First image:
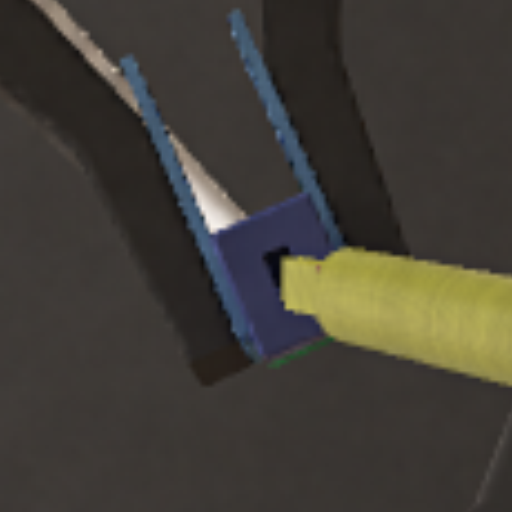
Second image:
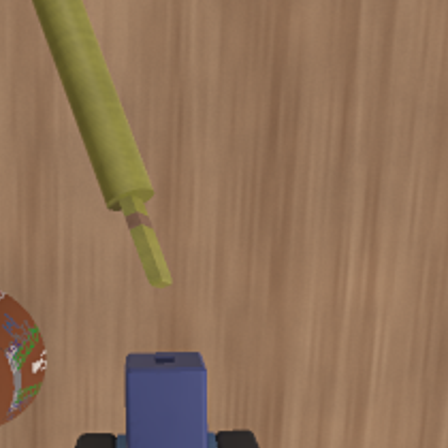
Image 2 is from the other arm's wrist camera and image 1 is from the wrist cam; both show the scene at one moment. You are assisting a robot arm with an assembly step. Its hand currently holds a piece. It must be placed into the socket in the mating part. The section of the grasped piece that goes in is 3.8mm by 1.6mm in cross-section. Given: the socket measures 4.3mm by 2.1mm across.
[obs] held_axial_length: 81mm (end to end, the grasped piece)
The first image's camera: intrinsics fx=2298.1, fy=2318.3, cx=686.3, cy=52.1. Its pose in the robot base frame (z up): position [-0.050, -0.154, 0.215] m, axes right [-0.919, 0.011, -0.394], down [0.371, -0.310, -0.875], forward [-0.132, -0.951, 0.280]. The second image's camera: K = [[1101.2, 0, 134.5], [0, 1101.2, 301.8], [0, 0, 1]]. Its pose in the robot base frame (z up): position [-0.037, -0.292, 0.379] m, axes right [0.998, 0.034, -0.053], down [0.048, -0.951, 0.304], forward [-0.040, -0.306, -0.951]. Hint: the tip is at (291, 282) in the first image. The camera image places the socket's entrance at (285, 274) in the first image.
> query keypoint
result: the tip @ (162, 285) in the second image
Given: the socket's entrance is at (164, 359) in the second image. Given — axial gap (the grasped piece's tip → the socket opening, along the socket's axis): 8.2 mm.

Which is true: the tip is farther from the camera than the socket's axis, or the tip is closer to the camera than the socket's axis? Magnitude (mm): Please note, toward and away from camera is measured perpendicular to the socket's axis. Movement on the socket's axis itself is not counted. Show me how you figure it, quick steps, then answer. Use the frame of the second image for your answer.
Tip at (162, 285), socket at (164, 359)
Gap along the axis ≈ 8.2 mm
Pushed straight in, it lands at (163, 357)
Its miss has a component of 1.8 px farther from the camera
Scale that way ≈ 1.49 px/mm
Offset = 1.8 / 1.49 = 1.2 mm
Final answer: 1.2 mm farther

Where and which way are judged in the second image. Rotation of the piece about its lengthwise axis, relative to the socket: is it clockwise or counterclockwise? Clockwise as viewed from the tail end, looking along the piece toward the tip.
clockwise

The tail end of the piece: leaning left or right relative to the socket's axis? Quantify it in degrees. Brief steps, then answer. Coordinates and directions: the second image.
Tip at (162, 285)
30 mm back along its center line: (75, 50)
If it were straight, that would be at (156, 10)
The difference has a component of 84.9 px left
At about 8.85 px/mm, that's 84.9 / 8.85 = 9.6 mm
Its tail end leans asin(9.6 / 30) = 19° that way, so its tip points right
Final answer: 19 degrees left

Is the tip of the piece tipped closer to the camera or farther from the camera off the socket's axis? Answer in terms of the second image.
closer
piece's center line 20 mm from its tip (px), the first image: (404, 307)
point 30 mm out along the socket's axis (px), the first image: (276, 245)
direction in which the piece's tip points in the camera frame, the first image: [-0.54, 0.00, 0.84]
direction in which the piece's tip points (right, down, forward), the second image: [0.33, 0.92, -0.20]
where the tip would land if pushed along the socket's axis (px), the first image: (293, 288)

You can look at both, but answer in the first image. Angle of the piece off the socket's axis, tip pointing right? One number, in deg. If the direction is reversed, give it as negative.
-24

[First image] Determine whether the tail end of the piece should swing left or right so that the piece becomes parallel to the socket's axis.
left

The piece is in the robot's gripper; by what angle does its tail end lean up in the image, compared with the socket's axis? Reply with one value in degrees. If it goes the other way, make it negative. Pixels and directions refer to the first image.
-8
